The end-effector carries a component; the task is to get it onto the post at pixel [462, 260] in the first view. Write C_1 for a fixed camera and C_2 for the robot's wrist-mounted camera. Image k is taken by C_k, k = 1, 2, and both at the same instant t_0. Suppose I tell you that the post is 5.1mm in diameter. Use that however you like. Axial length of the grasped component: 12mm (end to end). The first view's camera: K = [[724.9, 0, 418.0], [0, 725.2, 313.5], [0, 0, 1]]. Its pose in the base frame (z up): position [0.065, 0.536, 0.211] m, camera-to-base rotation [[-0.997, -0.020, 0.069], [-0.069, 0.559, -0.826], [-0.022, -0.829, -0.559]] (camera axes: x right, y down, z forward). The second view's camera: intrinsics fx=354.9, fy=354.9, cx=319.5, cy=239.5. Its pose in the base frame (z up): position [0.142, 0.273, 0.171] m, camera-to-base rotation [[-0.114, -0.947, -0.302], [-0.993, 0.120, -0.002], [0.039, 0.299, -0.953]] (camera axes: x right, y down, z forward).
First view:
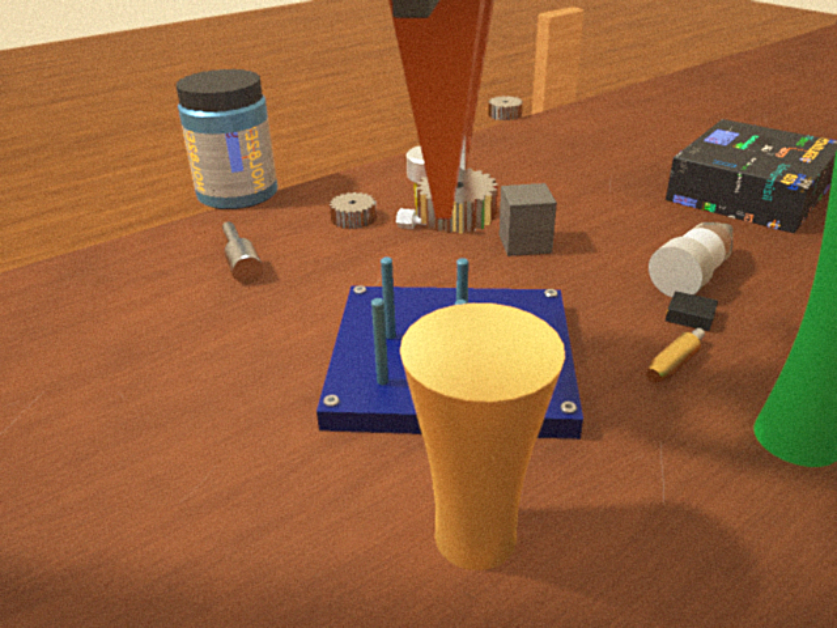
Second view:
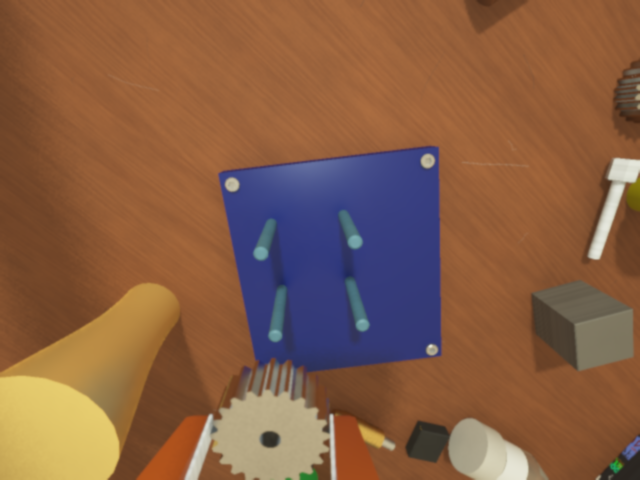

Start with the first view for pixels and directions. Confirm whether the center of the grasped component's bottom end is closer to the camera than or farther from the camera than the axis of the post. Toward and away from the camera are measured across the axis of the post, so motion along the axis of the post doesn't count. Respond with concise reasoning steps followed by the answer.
The first view: leading end at (456, 214), post at (462, 260)
The second view: leading end at (275, 403), post at (362, 326)
Let g be the gap along the axis, d the offset away from the first view's camera, and s the offset to the right in the first view
s ≈ -2.6 mm
In the first view it looks 17.2 mm out along the axis: 0.87 g + 0.5 d = 17.2
In the second view it looks -29.0 mm across the axis (right is positive): 0.99 d - 0.15 s = -29.0
Solving: g = 36.8 mm, d = -29.7 mm
Final answer: closer
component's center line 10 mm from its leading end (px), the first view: (456, 189)
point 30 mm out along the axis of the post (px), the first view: (463, 196)
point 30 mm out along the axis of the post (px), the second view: (378, 380)
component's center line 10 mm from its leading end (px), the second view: (271, 433)
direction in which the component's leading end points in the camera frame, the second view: [0.00, -0.30, 0.95]
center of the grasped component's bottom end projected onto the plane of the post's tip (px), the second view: (283, 331)
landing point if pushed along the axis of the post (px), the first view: (456, 297)
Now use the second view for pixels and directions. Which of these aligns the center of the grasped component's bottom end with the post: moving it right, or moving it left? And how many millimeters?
right, 29.9 mm
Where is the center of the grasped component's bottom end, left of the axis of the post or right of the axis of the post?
left
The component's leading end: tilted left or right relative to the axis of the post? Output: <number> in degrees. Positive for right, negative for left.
2
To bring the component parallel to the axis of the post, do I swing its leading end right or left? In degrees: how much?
left, 2°
